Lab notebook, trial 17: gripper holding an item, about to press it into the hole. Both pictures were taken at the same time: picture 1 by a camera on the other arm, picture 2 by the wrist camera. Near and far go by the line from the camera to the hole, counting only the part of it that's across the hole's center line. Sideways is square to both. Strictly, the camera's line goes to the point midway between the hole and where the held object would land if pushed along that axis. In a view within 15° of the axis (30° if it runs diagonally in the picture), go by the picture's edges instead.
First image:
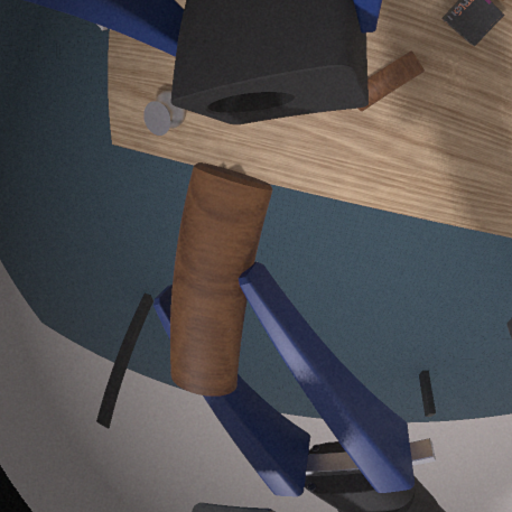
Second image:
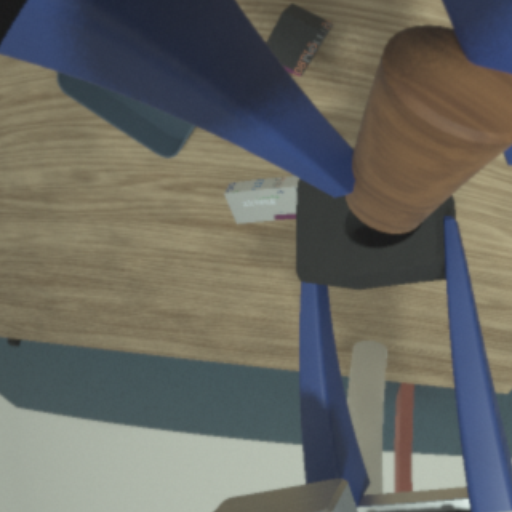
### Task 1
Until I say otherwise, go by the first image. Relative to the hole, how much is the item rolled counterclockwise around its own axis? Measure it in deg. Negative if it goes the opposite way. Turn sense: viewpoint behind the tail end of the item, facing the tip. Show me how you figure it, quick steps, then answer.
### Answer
Across its tip, its midline runs from [199, 162] to [269, 184]
Matched to the hole, that would run from [206, 162] to [266, 185]
So it's rolled about 30° clockwise
Answer: -30

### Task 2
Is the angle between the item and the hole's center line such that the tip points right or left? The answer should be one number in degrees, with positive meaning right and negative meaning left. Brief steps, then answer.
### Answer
Tip at [234, 173]
50 mm back along its center line: [206, 324]
If it were straight, that would be at [260, 337]
The difference has a component of 51.9 px left
At about 2.93 px/mm, that's 51.9 / 2.93 = 17.7 mm
Its tail end leans asin(17.7 / 50) = 21° that way, so its tip points right
Answer: +21

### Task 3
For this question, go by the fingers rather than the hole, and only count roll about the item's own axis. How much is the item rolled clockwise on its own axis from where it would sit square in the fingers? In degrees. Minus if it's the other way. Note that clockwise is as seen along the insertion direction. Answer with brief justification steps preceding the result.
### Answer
Across its tip, its midline runs from [199, 162] to [269, 184]
Square in the fingers, that would run from [206, 162] to [266, 185]
So it's rolled about 31° clockwise
Answer: +31
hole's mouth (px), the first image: [249, 104]
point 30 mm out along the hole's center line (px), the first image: [254, 209]
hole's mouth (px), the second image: [382, 218]
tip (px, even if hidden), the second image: [383, 203]
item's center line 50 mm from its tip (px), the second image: [420, 141]
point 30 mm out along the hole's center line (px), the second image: [354, 196]
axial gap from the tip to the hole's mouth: 19.3 mm
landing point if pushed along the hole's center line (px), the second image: [399, 216]
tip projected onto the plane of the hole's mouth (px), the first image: [233, 107]
